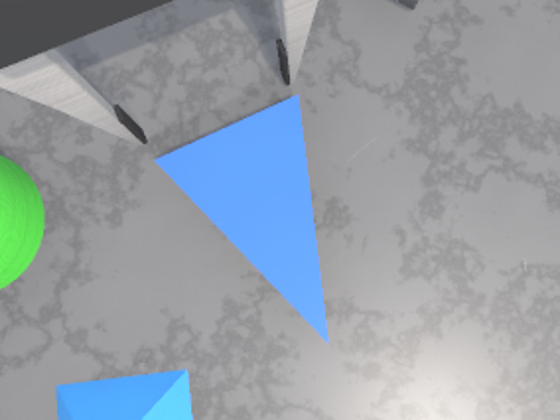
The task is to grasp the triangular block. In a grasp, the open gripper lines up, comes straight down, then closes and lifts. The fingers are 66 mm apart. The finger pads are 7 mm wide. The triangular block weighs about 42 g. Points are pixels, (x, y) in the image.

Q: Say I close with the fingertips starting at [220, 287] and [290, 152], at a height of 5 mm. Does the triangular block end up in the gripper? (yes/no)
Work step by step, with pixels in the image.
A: Way in: a finger hits the triangular block at [284, 144].
Answer: no
